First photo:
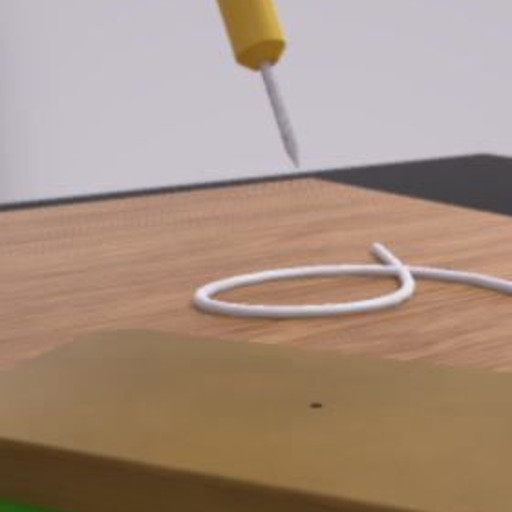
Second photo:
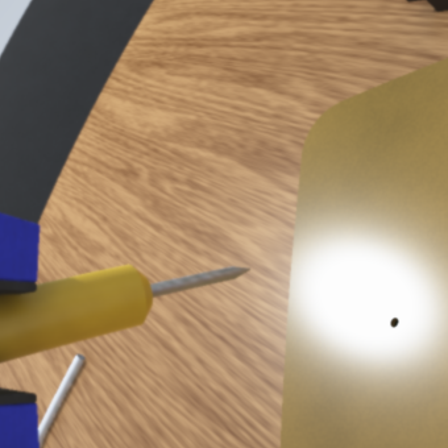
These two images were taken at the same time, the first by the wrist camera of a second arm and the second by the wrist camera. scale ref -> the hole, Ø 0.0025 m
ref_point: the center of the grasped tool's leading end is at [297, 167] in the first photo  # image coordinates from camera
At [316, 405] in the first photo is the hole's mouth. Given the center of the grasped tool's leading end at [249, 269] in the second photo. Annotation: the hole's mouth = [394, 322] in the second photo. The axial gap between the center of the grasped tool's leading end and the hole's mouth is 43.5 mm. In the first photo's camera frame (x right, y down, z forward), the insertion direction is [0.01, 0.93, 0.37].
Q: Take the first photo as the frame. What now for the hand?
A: Swing the grasped tool's tail end 17° right and 24° closer to the camera, pivoting on its tip. Move the grasped tool 0.0032 m right. Then slide it straight in.
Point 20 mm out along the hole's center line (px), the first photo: [316, 301]
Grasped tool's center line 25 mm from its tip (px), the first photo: [254, 30]
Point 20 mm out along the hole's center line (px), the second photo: [334, 295]
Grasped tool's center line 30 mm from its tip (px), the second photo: [78, 308]
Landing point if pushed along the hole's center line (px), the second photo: [399, 333]
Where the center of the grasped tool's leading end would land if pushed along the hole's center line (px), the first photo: [299, 406]
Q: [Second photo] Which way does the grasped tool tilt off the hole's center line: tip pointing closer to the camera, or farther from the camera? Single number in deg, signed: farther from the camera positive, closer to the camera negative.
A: -1
